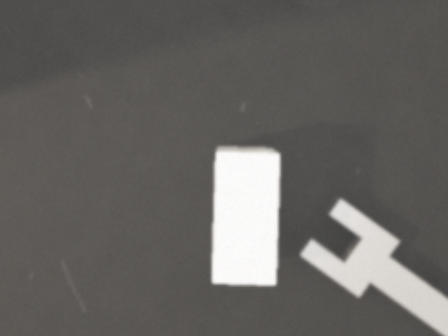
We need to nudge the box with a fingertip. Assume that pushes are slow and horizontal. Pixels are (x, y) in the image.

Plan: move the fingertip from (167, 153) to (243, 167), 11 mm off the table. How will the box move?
It slides, and turns clockwise by about 35° (seen from above).
